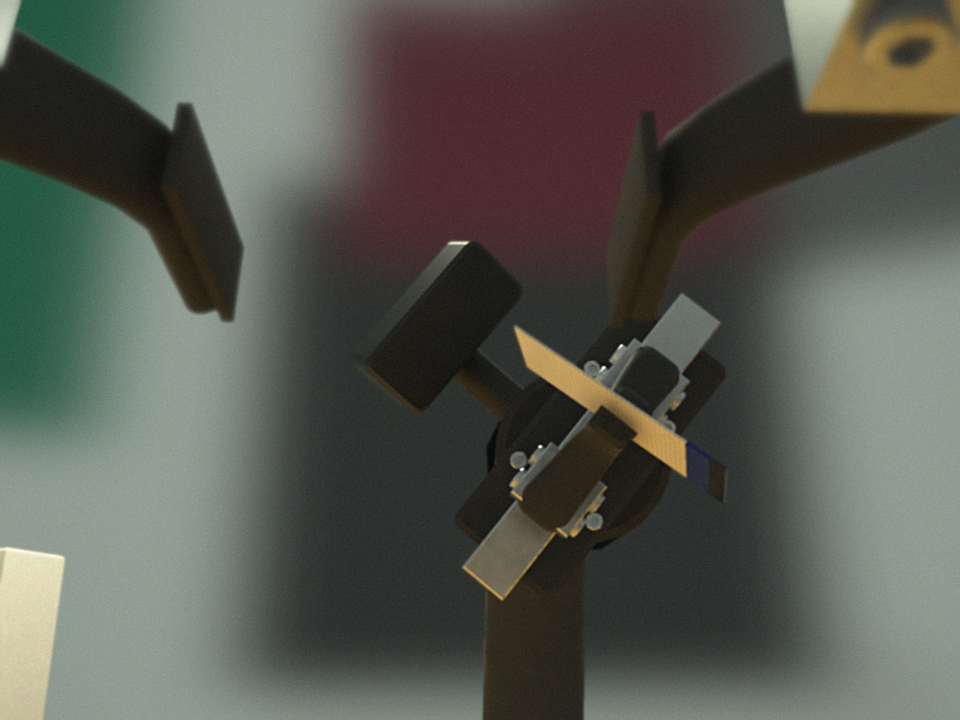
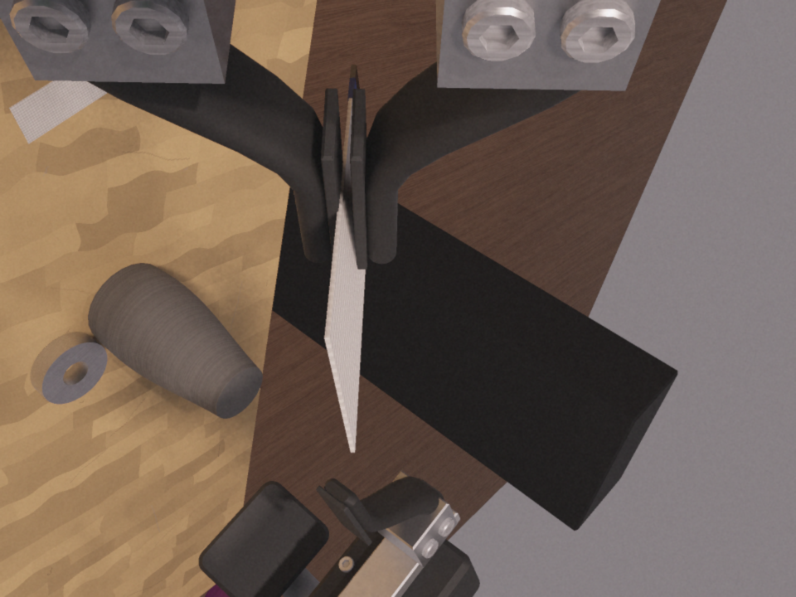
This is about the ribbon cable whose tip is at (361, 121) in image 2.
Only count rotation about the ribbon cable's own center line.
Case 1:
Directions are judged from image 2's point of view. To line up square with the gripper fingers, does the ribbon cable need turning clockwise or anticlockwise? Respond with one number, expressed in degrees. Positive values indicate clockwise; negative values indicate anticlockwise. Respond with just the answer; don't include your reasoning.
6
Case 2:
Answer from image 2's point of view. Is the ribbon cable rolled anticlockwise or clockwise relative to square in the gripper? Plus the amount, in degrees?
6° anticlockwise
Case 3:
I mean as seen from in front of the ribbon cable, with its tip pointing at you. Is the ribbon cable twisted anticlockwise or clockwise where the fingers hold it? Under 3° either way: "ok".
Clockwise
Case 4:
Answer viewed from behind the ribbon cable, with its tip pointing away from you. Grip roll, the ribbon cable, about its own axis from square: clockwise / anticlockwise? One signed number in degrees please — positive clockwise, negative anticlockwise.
-6
